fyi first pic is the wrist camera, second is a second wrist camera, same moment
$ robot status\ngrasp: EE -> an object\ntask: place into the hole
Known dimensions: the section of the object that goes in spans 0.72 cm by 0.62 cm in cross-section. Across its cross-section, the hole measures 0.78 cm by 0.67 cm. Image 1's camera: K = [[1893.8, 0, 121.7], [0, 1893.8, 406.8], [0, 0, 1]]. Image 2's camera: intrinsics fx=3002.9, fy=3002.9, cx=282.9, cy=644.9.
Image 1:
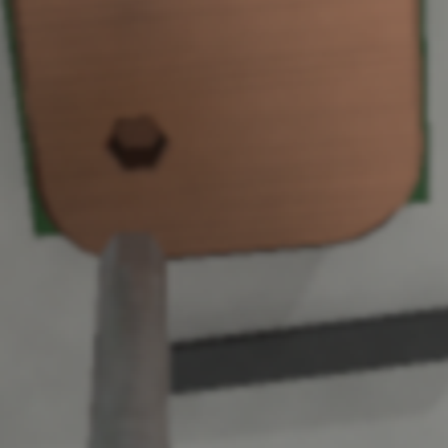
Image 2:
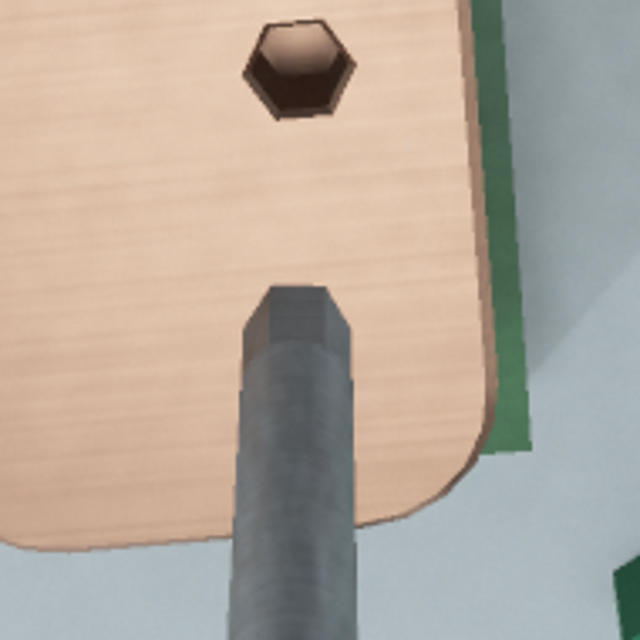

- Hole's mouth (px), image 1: [136, 146]
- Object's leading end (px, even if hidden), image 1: [132, 256]
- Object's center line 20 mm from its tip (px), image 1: [131, 339]
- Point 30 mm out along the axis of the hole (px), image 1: [135, 244]
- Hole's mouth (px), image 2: [299, 70]
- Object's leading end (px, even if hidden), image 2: [297, 325]
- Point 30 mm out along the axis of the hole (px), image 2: [296, 212]
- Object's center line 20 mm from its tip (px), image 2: [295, 463]
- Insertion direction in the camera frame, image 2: [0.01, -0.50, 0.87]
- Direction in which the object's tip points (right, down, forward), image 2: [0.01, -0.51, 0.86]
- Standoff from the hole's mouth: 41.2 mm
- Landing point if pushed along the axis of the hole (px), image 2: [301, 113]
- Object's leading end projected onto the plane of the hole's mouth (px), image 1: [135, 120]

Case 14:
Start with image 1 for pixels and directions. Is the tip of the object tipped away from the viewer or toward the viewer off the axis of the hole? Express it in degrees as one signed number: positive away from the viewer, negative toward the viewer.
1

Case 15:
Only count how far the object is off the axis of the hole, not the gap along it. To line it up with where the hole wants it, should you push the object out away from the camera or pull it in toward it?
Push out

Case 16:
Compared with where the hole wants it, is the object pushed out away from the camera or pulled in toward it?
Pulled in

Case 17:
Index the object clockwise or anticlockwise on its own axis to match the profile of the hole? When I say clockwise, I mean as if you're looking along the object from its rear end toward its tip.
Anticlockwise

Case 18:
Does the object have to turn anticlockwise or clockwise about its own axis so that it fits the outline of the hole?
Anticlockwise
